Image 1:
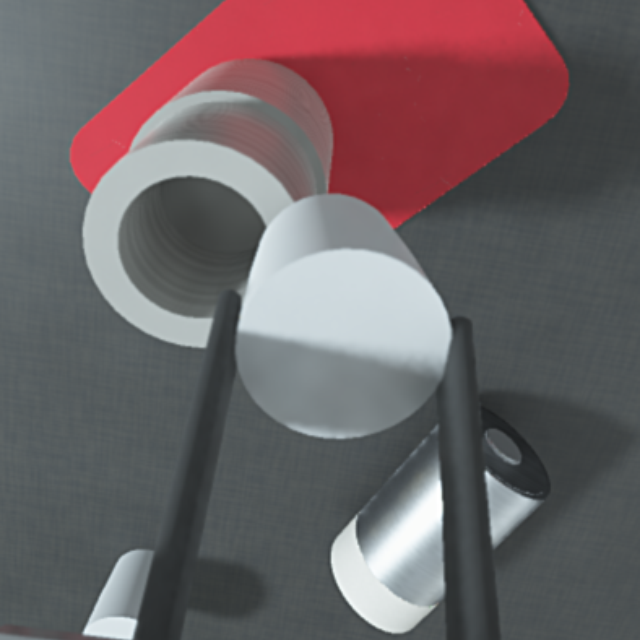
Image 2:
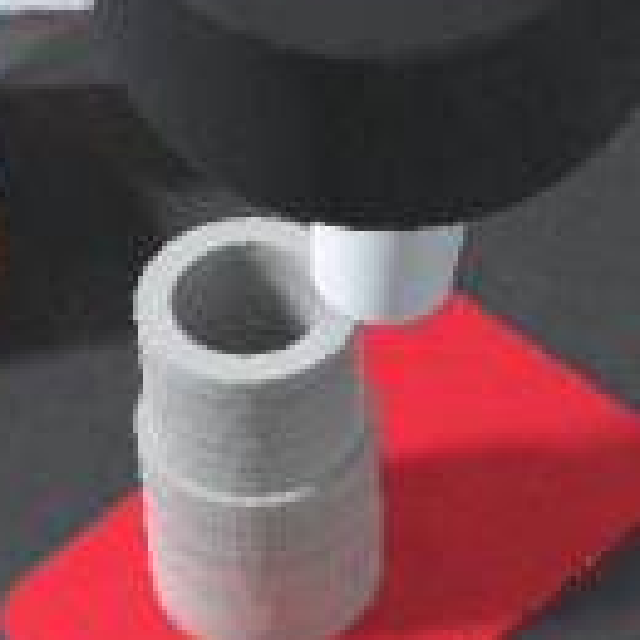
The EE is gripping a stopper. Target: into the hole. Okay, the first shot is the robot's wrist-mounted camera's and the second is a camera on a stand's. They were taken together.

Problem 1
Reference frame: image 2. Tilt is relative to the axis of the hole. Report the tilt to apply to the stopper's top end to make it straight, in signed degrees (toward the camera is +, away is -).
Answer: +2°
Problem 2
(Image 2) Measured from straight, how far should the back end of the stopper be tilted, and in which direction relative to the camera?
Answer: 2°, toward the camera
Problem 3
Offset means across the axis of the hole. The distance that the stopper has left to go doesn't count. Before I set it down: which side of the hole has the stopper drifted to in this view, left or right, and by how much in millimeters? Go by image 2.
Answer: Right, 22 millimeters
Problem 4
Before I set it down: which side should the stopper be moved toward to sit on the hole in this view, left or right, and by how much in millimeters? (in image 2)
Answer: Left, 22 millimeters
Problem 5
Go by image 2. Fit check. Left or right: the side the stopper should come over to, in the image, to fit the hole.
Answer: Left
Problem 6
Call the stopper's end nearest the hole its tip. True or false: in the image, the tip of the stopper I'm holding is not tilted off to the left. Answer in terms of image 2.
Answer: False
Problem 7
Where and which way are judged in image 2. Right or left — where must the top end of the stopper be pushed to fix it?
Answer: It must be pushed to the left.
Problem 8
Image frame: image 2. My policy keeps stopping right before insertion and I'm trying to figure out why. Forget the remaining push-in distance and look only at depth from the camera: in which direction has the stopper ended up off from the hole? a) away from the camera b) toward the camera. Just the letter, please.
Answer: a
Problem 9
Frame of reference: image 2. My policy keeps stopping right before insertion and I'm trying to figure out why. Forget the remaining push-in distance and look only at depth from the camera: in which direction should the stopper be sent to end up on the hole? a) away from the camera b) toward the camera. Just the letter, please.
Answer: b
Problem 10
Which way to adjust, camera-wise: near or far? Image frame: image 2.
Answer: Near.
